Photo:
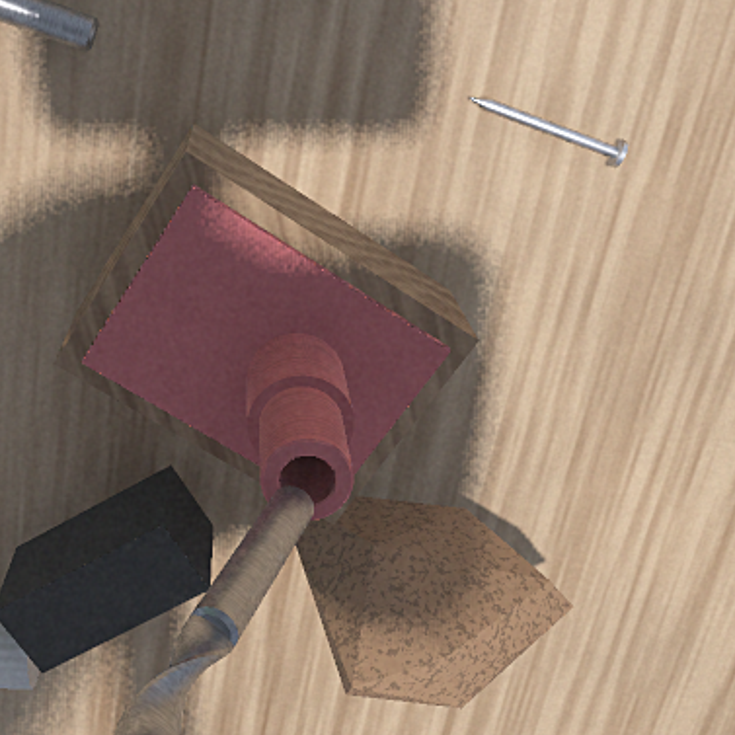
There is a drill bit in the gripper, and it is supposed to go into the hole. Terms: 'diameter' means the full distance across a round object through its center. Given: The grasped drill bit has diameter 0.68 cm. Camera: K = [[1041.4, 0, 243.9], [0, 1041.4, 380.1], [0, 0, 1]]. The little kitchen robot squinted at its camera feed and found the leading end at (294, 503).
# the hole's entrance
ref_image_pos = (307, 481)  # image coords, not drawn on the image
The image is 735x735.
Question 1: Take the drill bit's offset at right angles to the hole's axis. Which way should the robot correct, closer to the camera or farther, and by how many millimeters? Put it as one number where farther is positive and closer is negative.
-3.0 mm
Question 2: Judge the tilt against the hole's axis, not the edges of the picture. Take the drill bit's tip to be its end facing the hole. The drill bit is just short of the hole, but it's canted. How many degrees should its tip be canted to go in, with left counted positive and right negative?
+20°
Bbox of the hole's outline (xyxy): [279, 456, 335, 505]
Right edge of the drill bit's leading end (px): (310, 504)
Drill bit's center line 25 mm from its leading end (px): (237, 592)
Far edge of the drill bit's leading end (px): (295, 519)
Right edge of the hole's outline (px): (335, 478)
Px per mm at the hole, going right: 6.5
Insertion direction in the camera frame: [0.00, -0.39, 0.92]
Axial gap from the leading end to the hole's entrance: 1.1 mm
